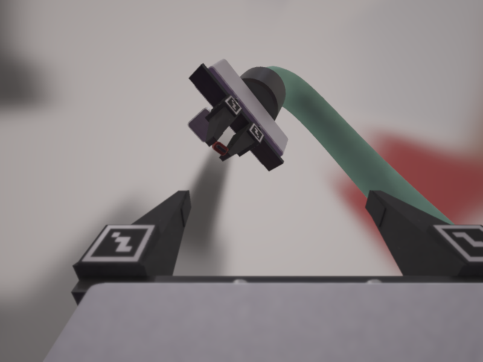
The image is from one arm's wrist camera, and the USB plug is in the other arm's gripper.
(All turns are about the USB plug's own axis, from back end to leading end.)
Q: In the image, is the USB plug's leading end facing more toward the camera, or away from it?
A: Toward
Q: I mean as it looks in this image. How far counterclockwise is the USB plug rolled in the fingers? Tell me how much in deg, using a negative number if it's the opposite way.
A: 10
